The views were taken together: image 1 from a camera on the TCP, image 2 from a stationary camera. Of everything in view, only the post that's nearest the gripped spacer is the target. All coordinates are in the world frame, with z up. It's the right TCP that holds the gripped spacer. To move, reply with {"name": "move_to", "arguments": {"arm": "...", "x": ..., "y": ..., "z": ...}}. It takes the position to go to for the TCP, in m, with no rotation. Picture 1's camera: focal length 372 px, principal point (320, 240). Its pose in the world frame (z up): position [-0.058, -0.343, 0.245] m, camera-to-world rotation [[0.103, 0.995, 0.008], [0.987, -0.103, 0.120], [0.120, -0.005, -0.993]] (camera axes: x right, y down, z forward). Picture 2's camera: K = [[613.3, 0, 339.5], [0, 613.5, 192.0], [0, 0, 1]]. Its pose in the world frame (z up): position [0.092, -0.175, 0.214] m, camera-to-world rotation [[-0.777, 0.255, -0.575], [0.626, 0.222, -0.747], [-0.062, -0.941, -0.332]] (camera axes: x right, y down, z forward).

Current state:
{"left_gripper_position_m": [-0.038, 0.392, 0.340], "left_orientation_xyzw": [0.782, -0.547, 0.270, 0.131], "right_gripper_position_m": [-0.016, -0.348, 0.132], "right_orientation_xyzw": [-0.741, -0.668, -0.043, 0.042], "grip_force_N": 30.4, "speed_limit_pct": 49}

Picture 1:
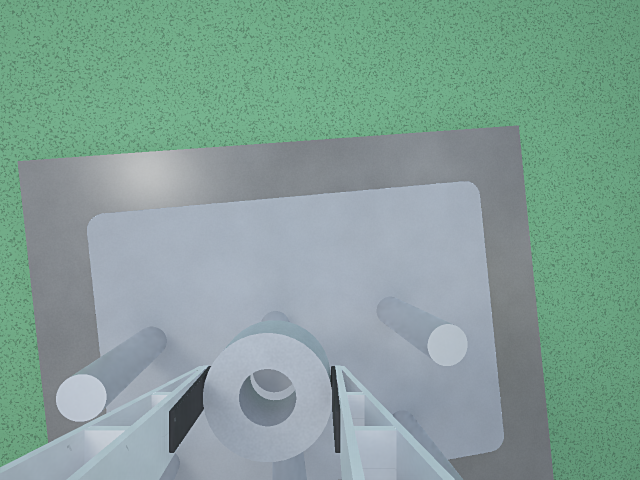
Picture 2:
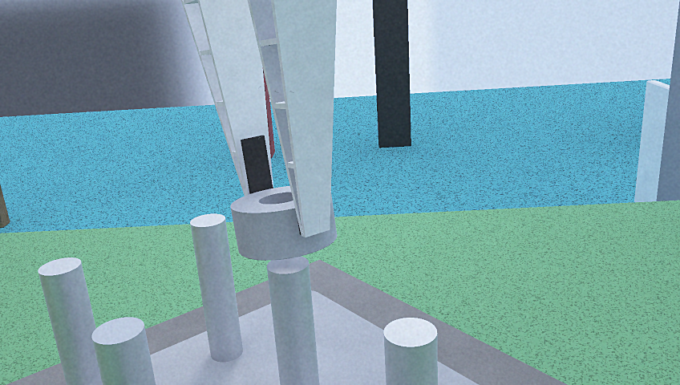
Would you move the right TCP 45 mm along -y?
{"name": "move_to", "arguments": {"arm": "right", "x": -0.016, "y": -0.393, "z": 0.132}}
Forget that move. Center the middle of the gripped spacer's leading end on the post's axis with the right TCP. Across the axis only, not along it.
{"name": "move_to", "arguments": {"arm": "right", "x": -0.015, "y": -0.348, "z": 0.132}}
